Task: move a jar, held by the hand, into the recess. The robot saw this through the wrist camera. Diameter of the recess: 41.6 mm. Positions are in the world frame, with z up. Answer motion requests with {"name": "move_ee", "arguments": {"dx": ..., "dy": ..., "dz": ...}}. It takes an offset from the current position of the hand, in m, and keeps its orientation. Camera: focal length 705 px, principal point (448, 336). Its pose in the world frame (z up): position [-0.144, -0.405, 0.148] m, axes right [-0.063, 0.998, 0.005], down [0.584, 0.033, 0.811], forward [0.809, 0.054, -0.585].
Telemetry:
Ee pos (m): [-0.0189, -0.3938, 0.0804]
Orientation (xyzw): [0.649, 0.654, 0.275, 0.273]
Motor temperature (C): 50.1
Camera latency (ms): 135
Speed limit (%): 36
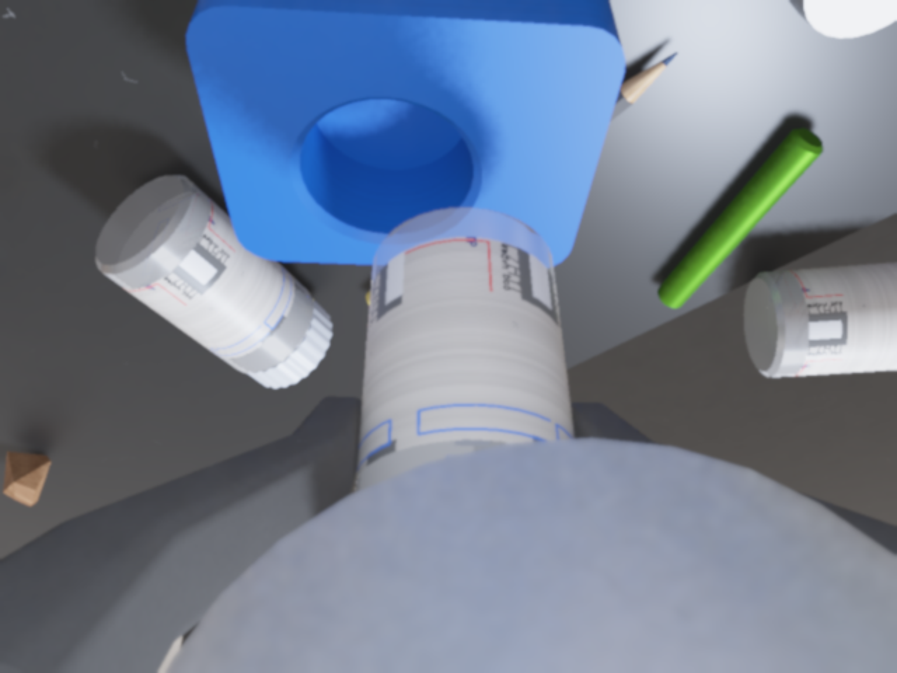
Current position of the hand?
[-0.0189, -0.3938, 0.0804]
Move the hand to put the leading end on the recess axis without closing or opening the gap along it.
{"name": "move_ee", "arguments": {"dx": -0.0051, "dy": -0.0182, "dz": 0.0000}}
